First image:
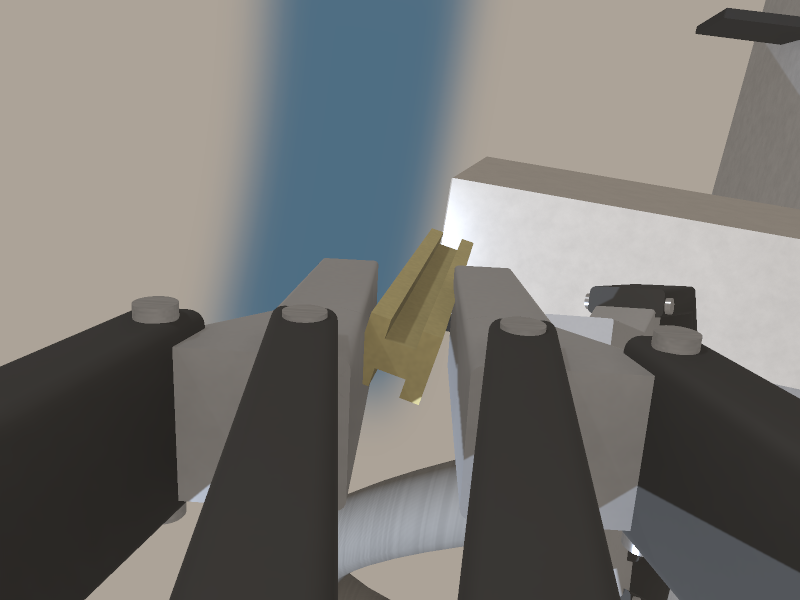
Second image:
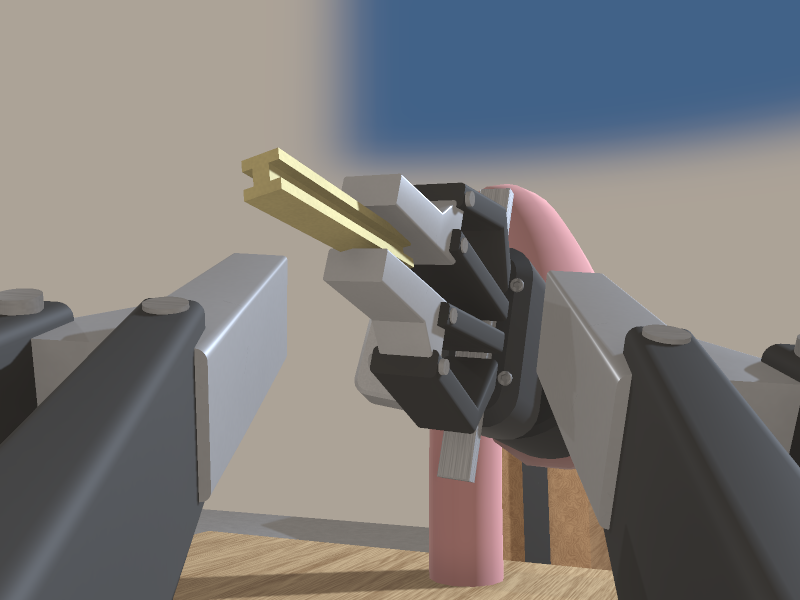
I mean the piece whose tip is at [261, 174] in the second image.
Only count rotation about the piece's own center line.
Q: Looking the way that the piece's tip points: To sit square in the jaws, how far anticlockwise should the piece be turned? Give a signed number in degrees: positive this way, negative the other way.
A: +15
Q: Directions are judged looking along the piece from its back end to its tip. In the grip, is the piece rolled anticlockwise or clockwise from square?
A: clockwise
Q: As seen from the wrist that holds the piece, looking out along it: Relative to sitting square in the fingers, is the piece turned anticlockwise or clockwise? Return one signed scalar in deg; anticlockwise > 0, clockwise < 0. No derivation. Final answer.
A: -15
